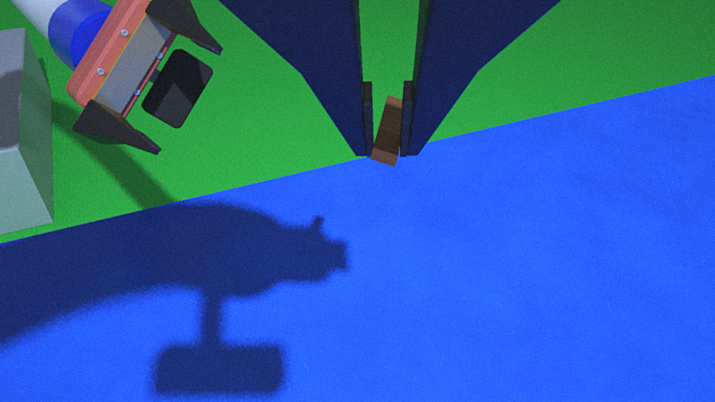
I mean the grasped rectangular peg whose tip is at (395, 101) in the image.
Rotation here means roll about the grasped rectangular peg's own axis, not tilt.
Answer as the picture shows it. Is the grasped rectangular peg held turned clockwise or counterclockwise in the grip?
Clockwise
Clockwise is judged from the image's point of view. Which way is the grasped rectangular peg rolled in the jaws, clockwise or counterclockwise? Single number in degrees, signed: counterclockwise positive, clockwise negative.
-18.3
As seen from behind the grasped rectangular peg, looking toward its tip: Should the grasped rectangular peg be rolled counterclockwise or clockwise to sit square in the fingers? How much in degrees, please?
Counterclockwise, 18.3°
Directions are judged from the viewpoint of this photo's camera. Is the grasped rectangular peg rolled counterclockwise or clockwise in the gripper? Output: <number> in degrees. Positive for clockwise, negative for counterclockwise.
18.3
